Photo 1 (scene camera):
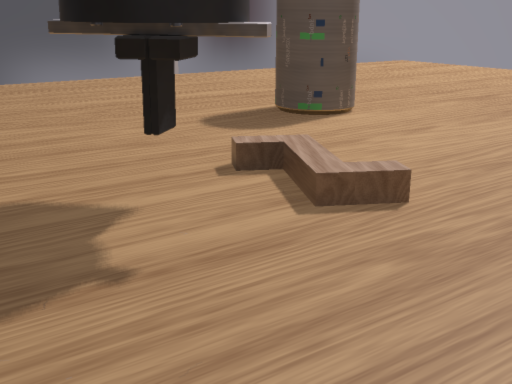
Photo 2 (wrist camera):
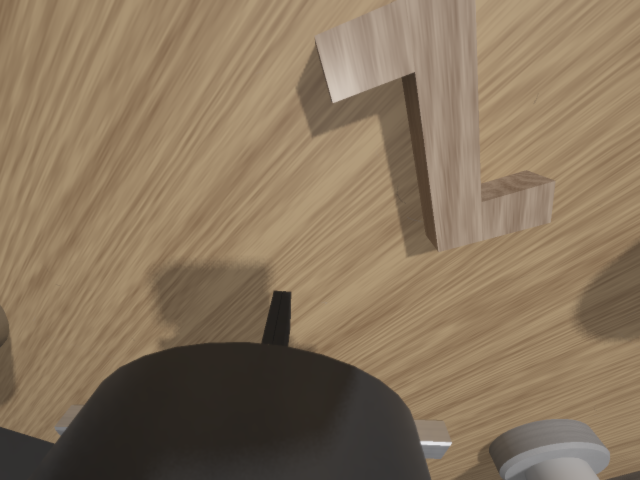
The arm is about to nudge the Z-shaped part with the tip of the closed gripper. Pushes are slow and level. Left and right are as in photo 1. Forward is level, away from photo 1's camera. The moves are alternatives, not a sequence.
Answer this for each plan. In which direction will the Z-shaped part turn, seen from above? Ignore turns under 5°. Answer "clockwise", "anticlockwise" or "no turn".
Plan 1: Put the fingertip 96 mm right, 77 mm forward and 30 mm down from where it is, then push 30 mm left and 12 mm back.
anticlockwise
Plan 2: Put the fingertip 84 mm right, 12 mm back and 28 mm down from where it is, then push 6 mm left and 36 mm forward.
no turn
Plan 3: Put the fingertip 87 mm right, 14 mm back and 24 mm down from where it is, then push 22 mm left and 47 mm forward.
clockwise
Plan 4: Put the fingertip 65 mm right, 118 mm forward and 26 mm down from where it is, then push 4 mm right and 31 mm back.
no turn
